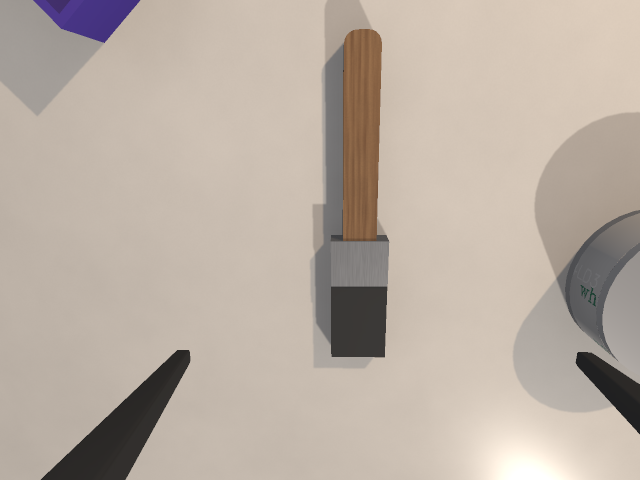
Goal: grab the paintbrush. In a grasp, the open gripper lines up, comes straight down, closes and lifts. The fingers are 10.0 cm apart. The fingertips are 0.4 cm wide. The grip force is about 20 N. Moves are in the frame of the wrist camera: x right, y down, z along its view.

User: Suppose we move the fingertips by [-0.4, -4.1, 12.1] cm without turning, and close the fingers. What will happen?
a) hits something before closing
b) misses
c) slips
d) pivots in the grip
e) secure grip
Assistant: e

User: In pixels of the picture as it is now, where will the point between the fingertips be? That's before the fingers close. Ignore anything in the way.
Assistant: [342, 219]

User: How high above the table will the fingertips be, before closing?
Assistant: 0.5 cm

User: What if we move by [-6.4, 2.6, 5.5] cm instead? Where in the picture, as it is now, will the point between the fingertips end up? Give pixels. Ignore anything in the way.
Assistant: [196, 385]

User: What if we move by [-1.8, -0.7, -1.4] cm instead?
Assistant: [310, 343]

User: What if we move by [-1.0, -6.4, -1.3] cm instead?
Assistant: [343, 93]

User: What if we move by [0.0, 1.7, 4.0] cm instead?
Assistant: [364, 372]
